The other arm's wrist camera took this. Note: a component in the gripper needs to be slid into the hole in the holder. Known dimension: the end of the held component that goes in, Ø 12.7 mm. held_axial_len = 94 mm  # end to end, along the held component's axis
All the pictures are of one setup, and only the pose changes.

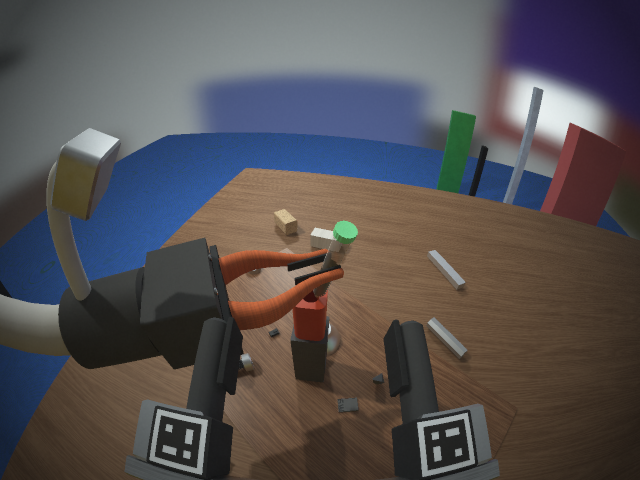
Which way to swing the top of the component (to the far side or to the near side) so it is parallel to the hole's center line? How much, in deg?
13° to the far side
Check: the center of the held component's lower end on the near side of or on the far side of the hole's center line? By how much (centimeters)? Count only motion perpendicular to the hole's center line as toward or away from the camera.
0.15 cm to the near side
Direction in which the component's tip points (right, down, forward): [-0.22, 0.63, 0.74]

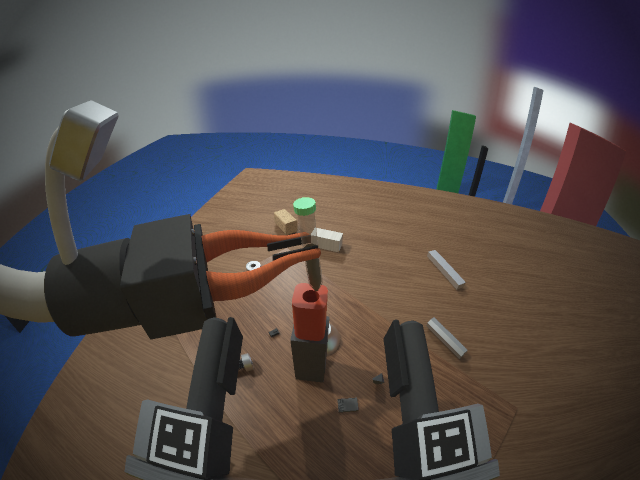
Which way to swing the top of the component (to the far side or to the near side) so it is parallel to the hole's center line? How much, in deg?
2° to the far side
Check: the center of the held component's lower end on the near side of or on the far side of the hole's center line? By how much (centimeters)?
0.21 cm to the far side
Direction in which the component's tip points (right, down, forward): [0.09, 0.78, 0.62]

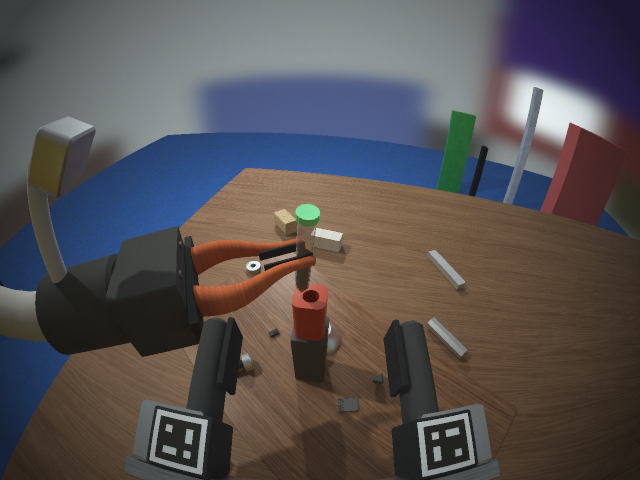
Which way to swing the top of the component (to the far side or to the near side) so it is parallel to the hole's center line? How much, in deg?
10° to the far side
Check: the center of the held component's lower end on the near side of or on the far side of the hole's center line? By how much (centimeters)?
0.35 cm to the near side
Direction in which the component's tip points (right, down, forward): [-0.09, 0.68, 0.72]

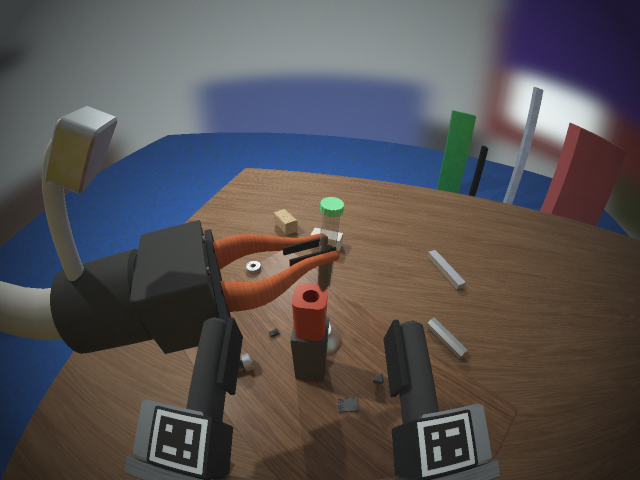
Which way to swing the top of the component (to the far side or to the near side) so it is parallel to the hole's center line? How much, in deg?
5° to the far side
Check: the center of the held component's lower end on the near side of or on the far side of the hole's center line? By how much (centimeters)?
0.37 cm to the near side
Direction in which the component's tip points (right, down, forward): [-0.06, 0.75, 0.66]

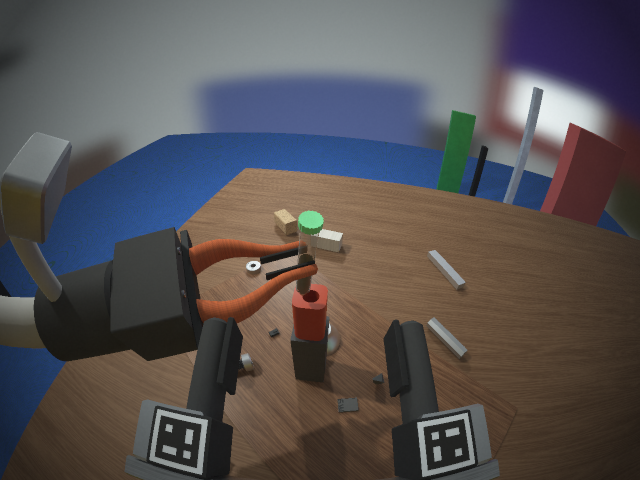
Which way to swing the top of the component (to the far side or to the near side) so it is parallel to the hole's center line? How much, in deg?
12° to the far side
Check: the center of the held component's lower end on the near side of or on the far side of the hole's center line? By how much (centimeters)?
0.65 cm to the near side
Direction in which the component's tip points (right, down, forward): [-0.11, 0.65, 0.75]

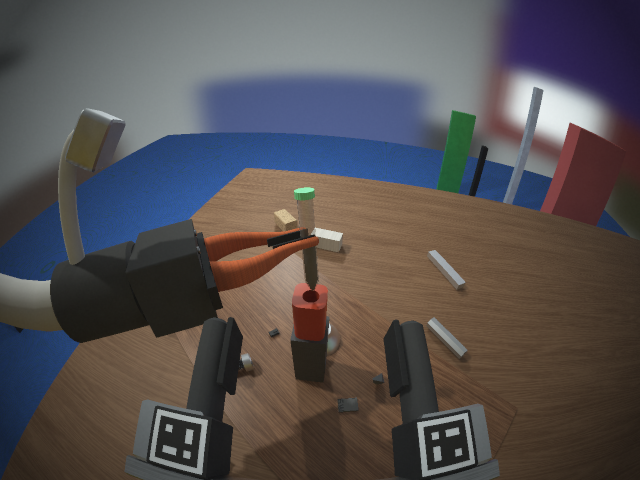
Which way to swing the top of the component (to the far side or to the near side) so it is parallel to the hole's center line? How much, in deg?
11° to the near side
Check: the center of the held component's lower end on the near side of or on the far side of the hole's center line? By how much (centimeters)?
0.07 cm to the far side
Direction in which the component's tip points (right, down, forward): [0.06, 0.90, 0.43]

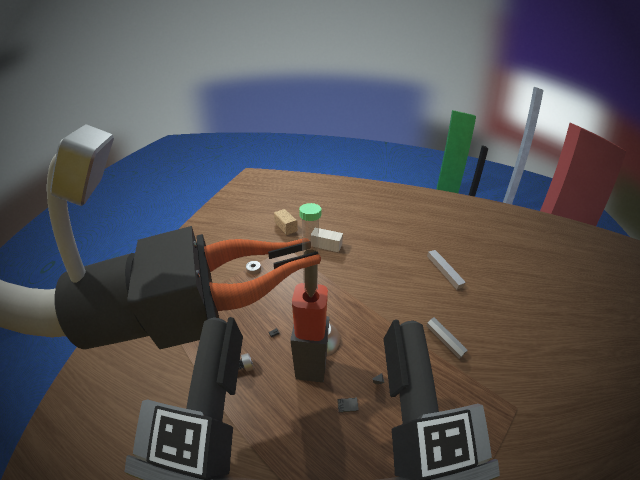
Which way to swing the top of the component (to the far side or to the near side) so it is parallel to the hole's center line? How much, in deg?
0°
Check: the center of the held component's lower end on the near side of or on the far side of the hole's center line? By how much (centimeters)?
0.00 cm
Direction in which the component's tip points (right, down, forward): [-0.02, 0.80, 0.60]

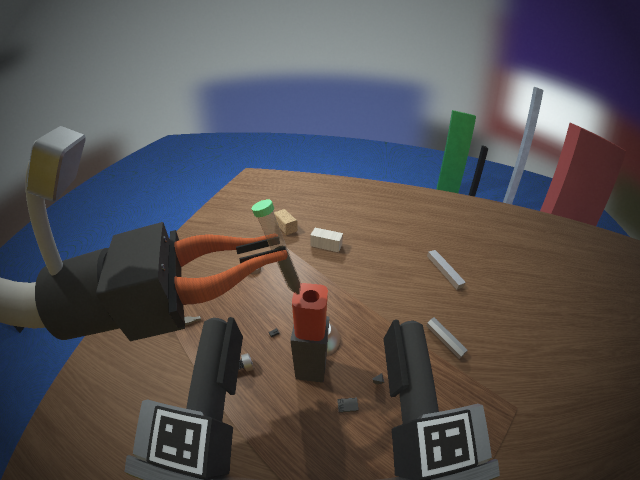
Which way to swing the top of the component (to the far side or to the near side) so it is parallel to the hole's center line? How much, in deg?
3° to the near side
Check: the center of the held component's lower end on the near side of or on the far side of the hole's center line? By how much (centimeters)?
0.16 cm to the near side
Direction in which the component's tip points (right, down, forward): [0.24, 0.80, 0.56]
